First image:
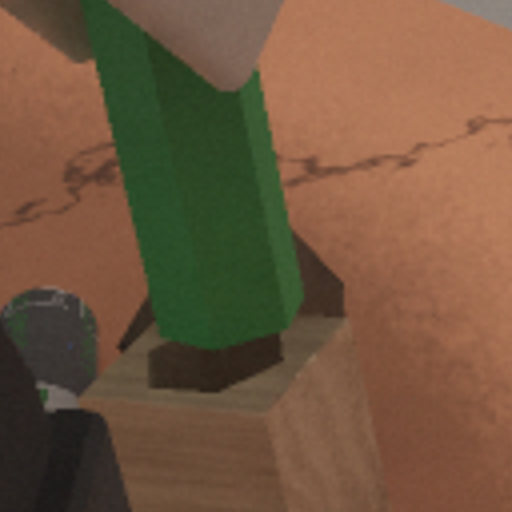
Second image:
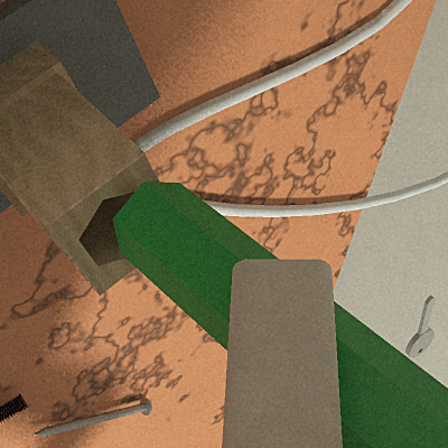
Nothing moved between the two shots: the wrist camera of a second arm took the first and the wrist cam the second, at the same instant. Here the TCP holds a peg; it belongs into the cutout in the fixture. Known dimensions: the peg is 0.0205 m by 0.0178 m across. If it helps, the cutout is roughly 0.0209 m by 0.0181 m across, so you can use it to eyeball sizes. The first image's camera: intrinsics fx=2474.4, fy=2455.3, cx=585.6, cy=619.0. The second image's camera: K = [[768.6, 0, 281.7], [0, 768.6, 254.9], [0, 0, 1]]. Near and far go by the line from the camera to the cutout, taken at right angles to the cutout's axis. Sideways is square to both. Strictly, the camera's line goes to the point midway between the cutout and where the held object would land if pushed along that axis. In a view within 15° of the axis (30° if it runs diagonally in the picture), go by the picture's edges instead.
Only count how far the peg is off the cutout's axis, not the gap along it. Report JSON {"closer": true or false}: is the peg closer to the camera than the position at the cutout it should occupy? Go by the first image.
{"closer": false}
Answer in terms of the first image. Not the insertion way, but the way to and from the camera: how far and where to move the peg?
5.1 mm closer to the camera
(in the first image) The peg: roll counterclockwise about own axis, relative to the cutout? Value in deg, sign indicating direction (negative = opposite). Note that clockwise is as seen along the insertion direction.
-15
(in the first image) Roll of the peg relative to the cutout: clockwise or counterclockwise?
clockwise
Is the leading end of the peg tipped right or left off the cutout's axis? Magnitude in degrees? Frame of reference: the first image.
left, 1°
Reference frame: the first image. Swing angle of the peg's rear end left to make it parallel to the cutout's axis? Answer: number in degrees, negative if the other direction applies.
1
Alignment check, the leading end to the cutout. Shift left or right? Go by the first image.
left
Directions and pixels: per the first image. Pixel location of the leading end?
[232, 317]
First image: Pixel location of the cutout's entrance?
[214, 356]
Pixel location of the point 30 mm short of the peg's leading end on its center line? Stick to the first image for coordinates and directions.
[186, 106]
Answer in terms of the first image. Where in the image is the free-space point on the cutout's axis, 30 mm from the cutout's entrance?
[162, 152]
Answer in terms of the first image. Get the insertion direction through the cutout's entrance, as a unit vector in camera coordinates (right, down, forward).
[0.13, 0.81, 0.57]
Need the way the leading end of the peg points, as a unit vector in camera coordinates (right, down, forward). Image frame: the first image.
[0.12, 0.85, 0.52]
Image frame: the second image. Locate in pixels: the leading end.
[150, 217]
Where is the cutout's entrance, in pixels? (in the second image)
[121, 228]
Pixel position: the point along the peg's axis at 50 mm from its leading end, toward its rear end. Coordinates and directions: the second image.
[304, 346]
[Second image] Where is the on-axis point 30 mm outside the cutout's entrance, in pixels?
[198, 309]
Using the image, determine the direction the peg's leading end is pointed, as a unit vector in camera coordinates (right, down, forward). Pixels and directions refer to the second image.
[-0.67, -0.51, 0.54]
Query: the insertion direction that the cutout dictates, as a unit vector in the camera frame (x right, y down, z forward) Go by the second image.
[-0.63, -0.56, 0.54]
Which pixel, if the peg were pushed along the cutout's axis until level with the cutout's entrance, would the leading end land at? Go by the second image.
[143, 211]
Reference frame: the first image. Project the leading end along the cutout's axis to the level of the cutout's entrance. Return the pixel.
[236, 333]
